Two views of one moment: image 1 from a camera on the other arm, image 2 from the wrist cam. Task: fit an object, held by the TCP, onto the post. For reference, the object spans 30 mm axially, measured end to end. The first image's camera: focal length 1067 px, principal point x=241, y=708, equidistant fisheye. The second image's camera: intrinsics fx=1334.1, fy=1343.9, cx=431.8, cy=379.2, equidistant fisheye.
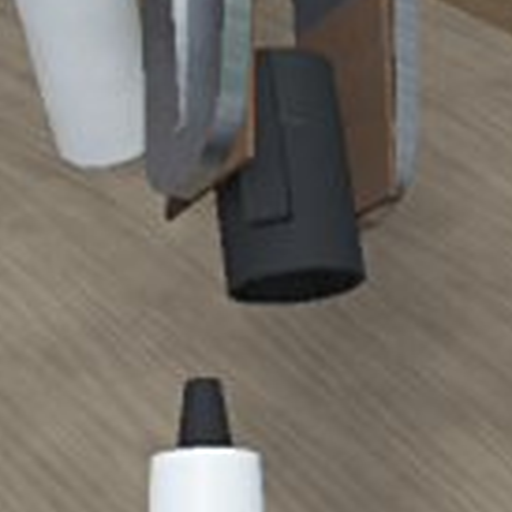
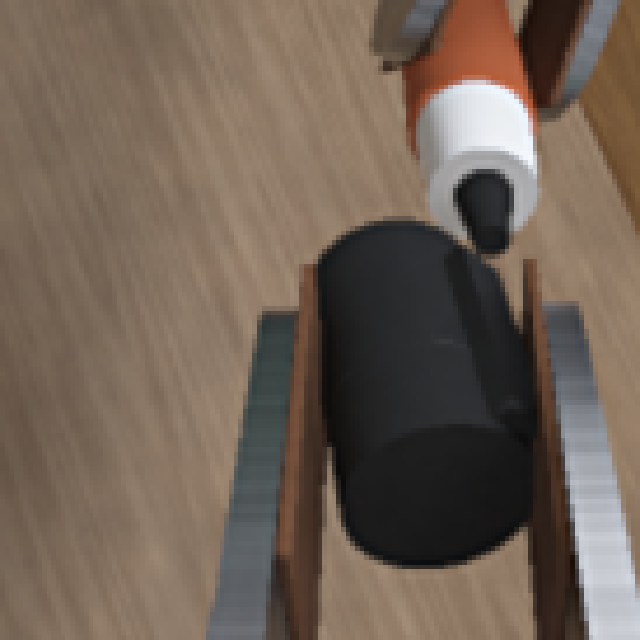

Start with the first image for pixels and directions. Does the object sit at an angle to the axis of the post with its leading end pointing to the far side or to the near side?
far side
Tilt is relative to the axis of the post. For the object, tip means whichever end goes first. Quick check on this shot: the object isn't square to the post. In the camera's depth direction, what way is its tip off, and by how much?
Away from the camera, 3.4°
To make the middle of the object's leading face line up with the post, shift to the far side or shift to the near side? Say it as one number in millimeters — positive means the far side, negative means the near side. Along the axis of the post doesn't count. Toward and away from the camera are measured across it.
-3
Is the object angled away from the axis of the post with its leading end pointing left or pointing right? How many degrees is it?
right, 4.9°
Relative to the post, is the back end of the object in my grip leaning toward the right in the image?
No
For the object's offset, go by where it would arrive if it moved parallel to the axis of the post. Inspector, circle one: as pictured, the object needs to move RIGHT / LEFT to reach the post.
Left
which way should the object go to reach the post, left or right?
left
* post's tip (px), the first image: x=202, y=381
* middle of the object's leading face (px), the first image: x=296, y=288
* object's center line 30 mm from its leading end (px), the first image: x=267, y=78
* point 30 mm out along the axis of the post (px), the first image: x=197, y=159
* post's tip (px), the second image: x=491, y=242
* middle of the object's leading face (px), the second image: x=390, y=289
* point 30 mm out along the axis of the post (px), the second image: x=522, y=426
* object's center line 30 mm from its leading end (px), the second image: x=440, y=498
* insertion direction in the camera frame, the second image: [-0.06, -0.66, 0.75]
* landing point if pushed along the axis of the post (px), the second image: x=385, y=219
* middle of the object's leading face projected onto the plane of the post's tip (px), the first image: x=300, y=383
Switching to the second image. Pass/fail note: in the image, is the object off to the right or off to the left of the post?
Off to the left
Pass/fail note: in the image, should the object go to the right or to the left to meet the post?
To the right
